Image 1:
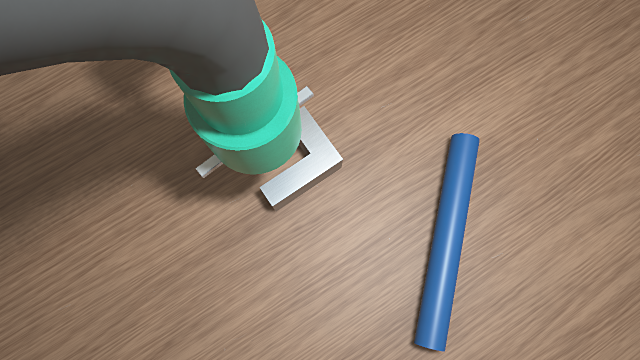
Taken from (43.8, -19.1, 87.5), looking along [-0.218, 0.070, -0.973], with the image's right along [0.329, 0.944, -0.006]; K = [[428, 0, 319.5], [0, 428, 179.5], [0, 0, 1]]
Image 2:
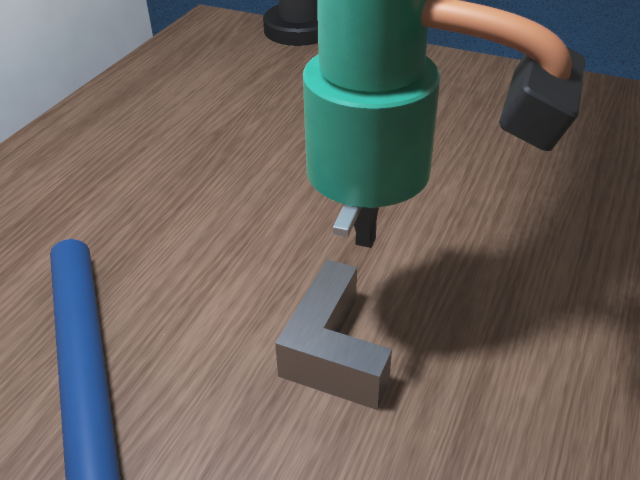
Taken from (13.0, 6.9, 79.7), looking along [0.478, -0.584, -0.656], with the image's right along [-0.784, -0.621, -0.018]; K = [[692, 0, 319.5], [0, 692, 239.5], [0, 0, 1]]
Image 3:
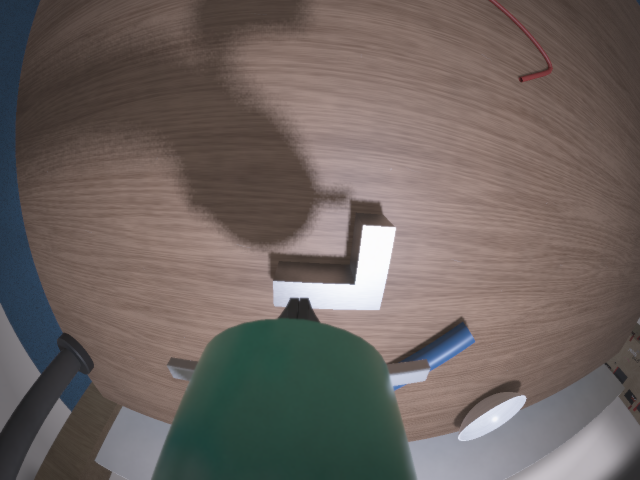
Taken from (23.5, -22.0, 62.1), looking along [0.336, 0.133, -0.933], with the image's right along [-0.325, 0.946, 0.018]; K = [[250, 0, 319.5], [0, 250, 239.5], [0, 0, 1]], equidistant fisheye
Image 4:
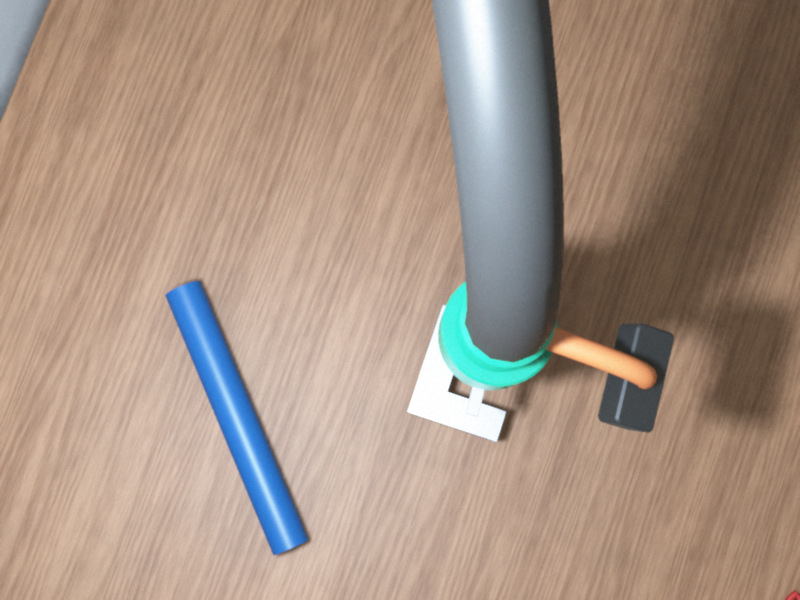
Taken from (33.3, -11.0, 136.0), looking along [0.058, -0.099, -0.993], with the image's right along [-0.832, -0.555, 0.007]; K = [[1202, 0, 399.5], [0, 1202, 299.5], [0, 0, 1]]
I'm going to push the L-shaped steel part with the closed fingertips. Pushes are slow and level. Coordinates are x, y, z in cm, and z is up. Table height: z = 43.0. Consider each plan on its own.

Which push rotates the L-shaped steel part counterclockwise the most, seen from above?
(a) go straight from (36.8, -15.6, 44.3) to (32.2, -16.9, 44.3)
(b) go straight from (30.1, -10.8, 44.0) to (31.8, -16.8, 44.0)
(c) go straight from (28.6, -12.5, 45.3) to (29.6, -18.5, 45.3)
(c)

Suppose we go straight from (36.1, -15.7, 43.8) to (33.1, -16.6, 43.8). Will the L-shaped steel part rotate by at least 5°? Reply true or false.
false

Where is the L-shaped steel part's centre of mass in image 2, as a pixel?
(329, 336)

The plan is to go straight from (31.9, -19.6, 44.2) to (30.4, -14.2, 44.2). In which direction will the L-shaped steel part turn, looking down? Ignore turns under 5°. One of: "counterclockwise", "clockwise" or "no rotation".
clockwise

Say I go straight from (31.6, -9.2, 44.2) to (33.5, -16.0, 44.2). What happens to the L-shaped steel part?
It slides, and turns clockwise by about 30° (seen from above).

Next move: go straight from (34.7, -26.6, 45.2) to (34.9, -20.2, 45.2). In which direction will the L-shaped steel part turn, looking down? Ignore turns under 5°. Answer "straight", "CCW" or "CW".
CCW

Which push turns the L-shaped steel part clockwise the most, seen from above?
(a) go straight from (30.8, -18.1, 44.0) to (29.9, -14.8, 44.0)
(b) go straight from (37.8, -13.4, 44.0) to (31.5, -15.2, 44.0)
(a)

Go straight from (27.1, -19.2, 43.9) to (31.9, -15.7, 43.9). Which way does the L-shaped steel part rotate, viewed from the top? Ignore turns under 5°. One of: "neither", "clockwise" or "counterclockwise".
clockwise

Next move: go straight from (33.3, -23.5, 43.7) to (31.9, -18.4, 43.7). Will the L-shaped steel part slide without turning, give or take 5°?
Yes
